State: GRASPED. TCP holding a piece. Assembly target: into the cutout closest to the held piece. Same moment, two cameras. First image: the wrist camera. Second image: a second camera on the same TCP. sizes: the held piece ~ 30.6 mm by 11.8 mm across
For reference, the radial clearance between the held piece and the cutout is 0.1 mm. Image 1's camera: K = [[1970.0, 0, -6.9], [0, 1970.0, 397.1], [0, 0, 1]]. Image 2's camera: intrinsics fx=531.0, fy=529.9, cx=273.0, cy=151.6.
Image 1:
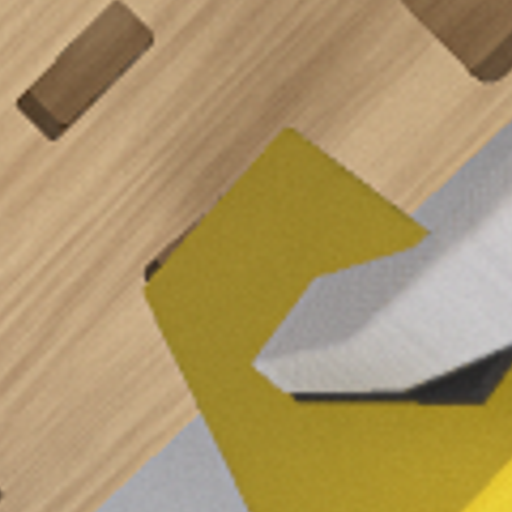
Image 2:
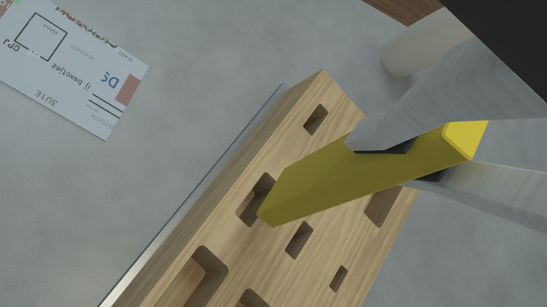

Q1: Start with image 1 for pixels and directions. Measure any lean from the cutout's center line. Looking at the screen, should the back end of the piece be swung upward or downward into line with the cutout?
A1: upward
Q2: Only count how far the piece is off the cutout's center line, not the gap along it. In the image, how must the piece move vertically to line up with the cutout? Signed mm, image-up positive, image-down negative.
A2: -2.2 mm
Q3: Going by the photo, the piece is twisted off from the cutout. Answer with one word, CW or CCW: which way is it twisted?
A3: CCW
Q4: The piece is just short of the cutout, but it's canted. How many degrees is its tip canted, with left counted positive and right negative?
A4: +7.4°
